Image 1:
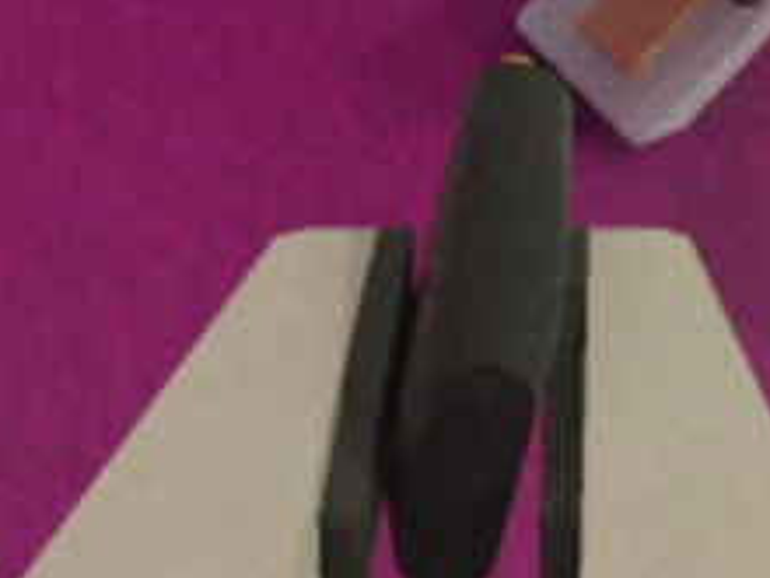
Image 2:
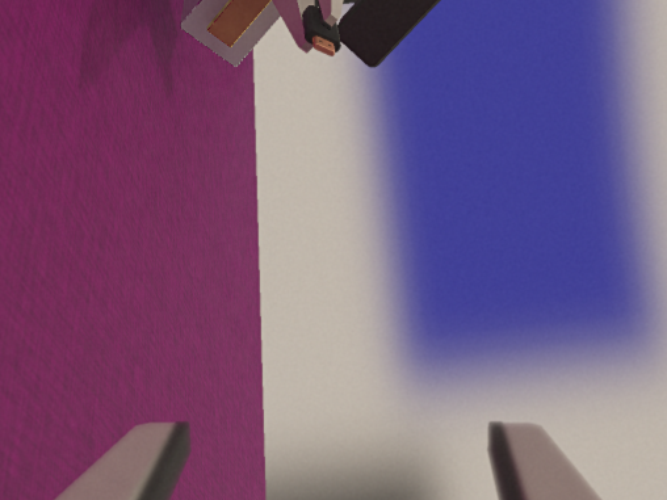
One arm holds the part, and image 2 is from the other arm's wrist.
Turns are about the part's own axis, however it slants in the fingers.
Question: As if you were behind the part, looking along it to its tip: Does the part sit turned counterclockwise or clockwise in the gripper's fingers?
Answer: clockwise
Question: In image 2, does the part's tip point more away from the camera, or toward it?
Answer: toward
